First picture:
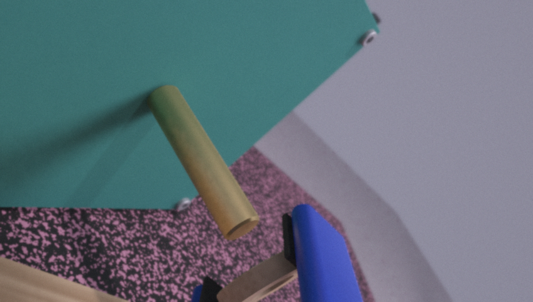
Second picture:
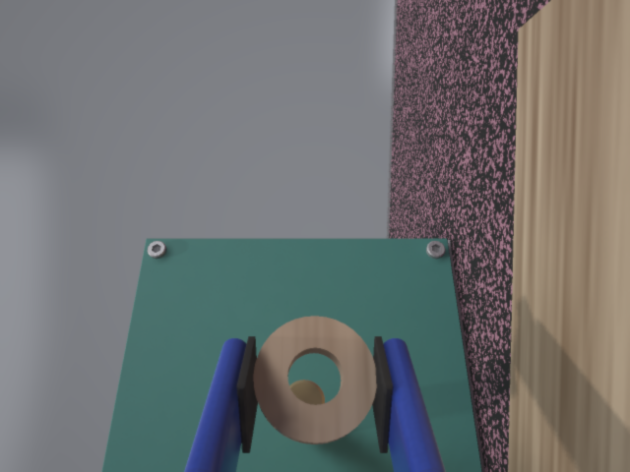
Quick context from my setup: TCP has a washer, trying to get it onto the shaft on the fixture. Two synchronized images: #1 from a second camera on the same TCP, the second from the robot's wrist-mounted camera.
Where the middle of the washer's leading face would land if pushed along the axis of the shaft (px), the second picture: (314, 387)
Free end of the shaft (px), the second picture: (303, 401)
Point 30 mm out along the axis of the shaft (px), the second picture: (300, 375)
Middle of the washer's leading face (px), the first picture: (263, 269)
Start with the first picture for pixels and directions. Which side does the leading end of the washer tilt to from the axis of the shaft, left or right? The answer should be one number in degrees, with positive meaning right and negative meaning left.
3
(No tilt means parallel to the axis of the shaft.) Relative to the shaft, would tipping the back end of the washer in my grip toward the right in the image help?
Yes
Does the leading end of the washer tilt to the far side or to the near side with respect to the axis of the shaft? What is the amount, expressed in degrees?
Near side, 2°
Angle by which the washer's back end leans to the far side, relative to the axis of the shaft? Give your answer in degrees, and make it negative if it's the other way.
2
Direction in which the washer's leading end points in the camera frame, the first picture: [-0.49, -0.80, 0.36]
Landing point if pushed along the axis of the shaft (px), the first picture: (242, 235)
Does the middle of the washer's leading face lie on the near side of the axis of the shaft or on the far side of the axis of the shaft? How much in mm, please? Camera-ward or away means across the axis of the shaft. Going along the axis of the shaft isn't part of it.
Far side, 4 mm
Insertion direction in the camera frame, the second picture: [0.00, 0.46, 0.89]
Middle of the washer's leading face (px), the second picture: (314, 380)
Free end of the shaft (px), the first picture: (243, 230)
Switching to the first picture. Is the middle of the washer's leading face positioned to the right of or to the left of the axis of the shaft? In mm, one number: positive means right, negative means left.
-1
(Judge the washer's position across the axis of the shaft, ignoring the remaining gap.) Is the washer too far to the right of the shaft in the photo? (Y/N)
N
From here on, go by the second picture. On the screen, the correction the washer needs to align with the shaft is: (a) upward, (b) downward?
(b) downward
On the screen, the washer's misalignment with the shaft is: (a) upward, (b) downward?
(a) upward
